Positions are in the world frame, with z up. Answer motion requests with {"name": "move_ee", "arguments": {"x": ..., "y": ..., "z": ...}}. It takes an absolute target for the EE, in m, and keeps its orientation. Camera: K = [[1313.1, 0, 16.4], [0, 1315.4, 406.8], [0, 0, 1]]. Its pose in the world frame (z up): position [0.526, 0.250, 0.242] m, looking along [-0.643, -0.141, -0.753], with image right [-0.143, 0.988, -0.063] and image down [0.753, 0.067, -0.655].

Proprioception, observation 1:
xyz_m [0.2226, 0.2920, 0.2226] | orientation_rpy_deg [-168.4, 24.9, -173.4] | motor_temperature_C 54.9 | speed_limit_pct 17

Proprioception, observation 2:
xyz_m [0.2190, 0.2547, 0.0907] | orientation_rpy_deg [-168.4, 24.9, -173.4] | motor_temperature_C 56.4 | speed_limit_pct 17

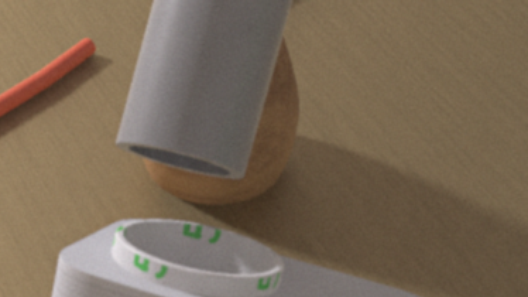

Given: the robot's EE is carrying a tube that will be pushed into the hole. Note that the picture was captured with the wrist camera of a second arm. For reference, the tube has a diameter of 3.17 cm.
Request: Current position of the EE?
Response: [0.2190, 0.2547, 0.0907]
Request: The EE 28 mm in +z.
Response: {"name": "move_ee", "arguments": {"x": 0.2190, "y": 0.2547, "z": 0.1187}}
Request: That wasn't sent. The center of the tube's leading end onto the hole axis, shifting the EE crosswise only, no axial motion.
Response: {"name": "move_ee", "arguments": {"x": 0.2370, "y": 0.2632, "z": 0.0980}}
